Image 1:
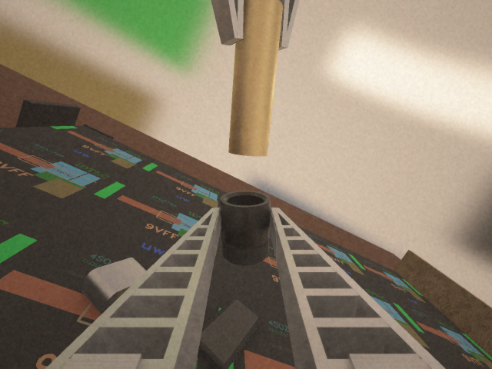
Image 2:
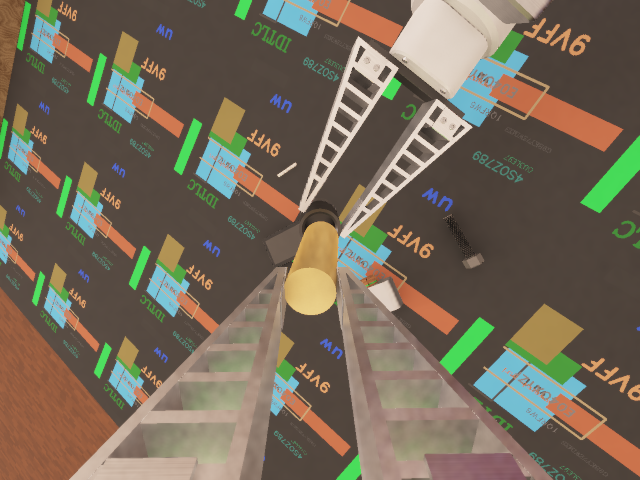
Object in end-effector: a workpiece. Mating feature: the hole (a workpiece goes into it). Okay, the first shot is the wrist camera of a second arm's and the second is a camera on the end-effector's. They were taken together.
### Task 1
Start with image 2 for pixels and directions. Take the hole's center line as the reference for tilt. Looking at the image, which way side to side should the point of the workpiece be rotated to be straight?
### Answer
Left
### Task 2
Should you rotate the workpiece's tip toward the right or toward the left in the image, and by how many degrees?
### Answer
Toward the left, 5°
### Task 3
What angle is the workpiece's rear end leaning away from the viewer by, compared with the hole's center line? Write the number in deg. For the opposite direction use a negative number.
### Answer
-1
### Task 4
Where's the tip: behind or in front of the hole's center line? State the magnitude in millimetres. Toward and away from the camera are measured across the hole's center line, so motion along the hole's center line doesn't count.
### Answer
3.0 mm in front
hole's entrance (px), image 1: x=245, y=198
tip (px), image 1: x=247, y=153
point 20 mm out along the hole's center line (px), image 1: x=245, y=168
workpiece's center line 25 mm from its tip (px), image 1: x=251, y=111
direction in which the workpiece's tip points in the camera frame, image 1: [-0.08, 0.96, 0.25]
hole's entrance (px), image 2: x=320, y=229
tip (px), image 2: x=320, y=238
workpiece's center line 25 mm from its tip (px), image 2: x=318, y=250
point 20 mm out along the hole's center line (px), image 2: x=320, y=237
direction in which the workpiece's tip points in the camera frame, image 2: [0.07, -0.33, 0.94]
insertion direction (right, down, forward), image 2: [-0.02, -0.34, 0.94]
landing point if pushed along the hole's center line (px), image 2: x=319, y=225
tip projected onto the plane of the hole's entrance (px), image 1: x=247, y=199
